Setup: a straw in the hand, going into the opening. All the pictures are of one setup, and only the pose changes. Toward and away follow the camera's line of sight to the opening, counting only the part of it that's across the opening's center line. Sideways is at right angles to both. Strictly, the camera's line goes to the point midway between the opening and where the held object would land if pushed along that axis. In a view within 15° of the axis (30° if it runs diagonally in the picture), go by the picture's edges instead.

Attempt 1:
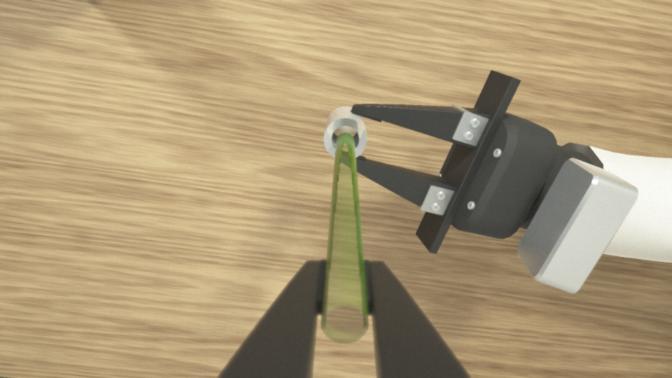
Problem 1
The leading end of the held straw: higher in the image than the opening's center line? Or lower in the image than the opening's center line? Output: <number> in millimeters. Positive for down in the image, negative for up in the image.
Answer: 0
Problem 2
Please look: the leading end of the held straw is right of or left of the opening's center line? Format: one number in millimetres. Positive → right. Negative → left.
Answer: 0
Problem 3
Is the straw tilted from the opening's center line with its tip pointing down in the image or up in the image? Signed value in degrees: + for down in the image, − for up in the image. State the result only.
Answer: 0
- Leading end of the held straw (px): (345, 141)
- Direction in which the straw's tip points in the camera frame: [0.02, -0.35, 0.94]

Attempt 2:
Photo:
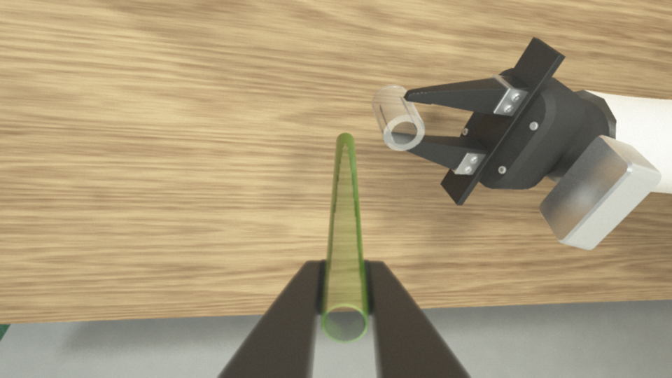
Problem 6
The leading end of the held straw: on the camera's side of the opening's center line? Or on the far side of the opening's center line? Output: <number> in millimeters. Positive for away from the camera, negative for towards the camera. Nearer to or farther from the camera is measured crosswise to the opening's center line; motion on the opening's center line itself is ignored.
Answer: -12
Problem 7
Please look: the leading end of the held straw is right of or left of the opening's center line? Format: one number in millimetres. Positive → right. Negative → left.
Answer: -30
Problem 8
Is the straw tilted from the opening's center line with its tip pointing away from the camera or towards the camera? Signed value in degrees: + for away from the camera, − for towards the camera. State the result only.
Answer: +21
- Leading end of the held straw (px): (345, 141)
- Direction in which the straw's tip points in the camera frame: [0.02, -0.35, 0.94]

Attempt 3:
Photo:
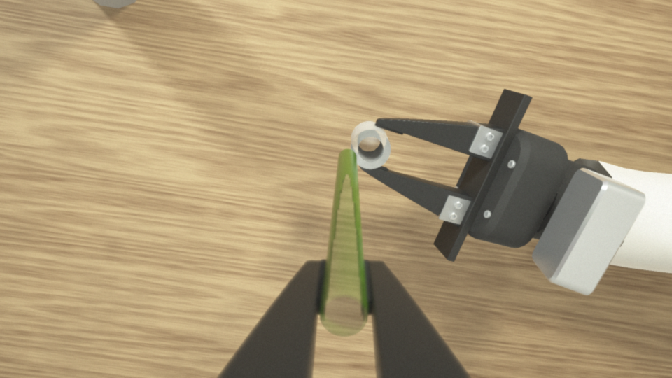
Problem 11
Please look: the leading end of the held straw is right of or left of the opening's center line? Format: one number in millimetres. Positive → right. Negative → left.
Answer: -13
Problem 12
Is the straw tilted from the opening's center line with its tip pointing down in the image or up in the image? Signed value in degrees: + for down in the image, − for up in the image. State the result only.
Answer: 0
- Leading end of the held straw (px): (347, 157)
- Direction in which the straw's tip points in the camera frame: [0.03, -0.28, 0.96]

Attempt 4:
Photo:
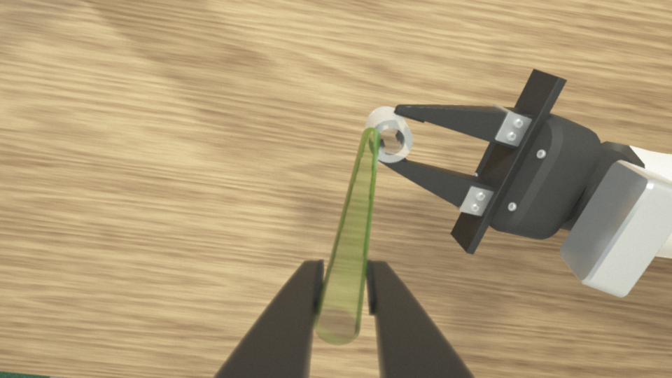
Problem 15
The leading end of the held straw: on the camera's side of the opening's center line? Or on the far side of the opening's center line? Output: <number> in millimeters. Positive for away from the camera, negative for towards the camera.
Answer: -6
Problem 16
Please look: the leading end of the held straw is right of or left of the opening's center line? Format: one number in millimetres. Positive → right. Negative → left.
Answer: -9
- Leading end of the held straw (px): (371, 136)
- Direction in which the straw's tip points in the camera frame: [0.12, -0.37, 0.92]

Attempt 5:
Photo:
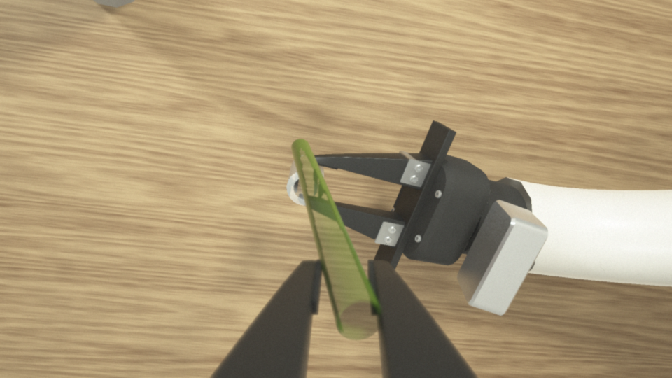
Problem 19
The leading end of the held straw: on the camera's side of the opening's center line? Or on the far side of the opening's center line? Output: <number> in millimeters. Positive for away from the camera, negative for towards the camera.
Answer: -32
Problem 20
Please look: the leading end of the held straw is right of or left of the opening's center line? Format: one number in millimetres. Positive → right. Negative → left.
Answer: -5
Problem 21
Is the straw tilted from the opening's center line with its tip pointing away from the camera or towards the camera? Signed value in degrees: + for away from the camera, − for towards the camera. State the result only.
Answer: +2
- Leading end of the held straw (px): (300, 147)
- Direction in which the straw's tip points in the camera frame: [-0.16, -0.32, 0.93]

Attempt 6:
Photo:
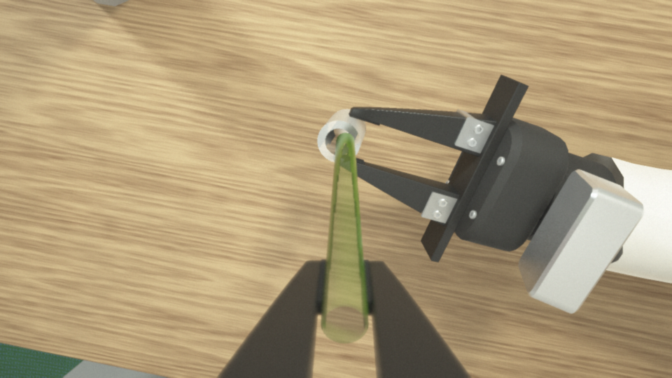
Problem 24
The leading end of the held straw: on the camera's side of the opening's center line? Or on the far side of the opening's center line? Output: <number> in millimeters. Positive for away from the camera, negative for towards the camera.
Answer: -3
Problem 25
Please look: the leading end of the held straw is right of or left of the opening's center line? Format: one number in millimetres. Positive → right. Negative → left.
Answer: +3
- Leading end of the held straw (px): (345, 141)
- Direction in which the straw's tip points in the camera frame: [0.02, -0.35, 0.94]

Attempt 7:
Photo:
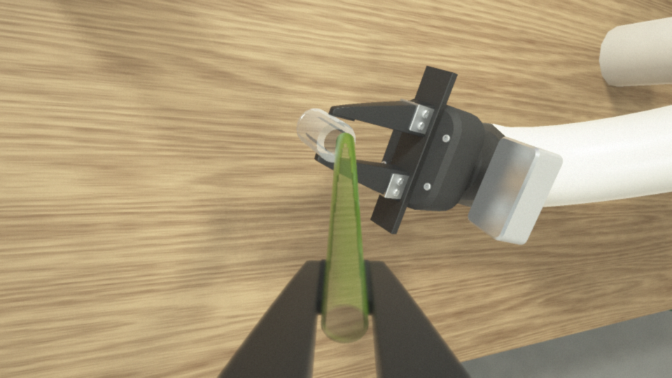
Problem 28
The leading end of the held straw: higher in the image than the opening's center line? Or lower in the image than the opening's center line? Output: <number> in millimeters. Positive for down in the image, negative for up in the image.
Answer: -3
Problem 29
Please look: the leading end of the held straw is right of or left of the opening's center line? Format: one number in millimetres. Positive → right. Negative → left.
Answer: 0
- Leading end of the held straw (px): (345, 141)
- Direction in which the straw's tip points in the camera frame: [0.02, -0.35, 0.94]

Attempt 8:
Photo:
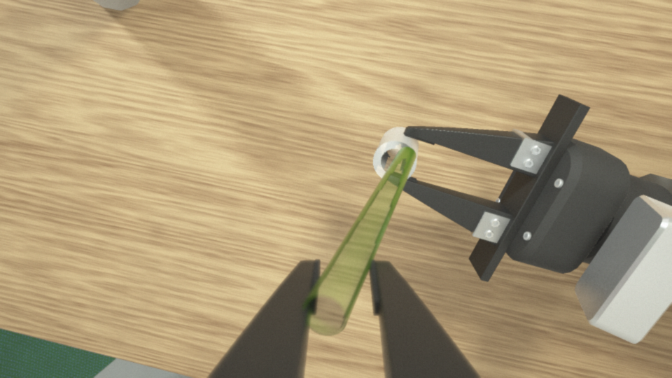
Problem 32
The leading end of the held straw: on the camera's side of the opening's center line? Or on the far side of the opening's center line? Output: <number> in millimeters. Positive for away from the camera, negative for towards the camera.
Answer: -6
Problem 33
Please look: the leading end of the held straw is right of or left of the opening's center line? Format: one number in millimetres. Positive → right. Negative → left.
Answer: +5
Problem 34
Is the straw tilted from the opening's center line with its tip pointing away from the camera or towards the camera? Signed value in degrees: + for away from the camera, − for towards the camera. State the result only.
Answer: +2
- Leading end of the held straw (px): (406, 155)
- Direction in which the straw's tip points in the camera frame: [0.26, -0.29, 0.92]
